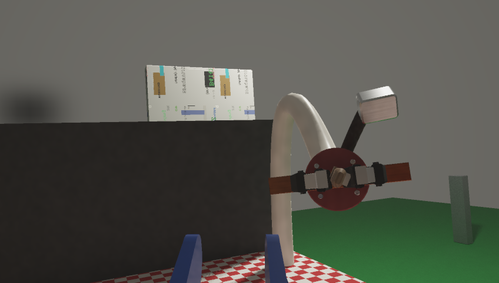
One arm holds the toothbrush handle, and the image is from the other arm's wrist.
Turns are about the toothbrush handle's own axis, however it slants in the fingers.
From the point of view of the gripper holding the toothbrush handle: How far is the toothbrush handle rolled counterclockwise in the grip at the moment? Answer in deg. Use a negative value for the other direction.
30
